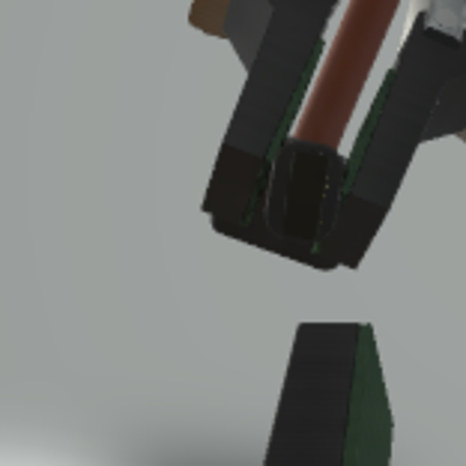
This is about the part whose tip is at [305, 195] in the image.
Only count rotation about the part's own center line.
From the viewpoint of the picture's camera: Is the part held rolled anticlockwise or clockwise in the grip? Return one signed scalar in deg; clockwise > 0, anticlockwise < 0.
-13
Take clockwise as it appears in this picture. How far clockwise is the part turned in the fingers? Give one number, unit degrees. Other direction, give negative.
-13
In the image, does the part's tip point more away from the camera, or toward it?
toward
